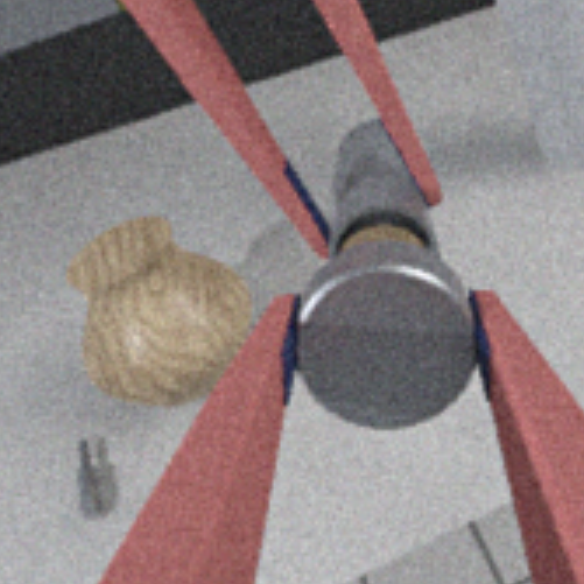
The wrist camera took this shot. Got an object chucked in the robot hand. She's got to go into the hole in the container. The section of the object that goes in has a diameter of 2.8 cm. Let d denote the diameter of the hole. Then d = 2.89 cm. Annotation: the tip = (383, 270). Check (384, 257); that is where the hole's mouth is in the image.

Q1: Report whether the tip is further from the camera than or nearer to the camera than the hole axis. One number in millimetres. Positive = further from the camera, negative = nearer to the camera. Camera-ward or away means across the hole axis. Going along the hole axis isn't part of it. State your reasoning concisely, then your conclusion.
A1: Tip at (383, 270), hole at (384, 257)
Gap along the axis ≈ 21.7 mm
Pushed straight in, it lands at (382, 241)
Its miss has a component of 15.9 px nearer to the camera
Scale that way ≈ 3.24 px/mm
Offset = 15.9 / 3.24 = 4.9 mm
Answer: -4.9
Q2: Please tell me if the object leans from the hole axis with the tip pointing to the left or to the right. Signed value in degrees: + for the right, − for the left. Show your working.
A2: Tip at (383, 270)
30 mm back along its center line: (385, 321)
If it were straight, that would be at (385, 321)
The difference has a component of 0.0 px to the right
At about 4.4 px/mm, that's 0.0 / 4.4 = 0.0 mm
Its rear end leans asin(0.0 / 30) = 0° that way
Answer: 0
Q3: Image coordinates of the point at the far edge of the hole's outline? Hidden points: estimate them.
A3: (385, 303)
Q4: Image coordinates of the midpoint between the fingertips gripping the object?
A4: (384, 313)
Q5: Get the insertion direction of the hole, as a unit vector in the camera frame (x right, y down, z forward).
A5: [0.00, -0.34, 0.94]
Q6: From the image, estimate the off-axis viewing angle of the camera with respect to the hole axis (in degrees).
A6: 21 deg
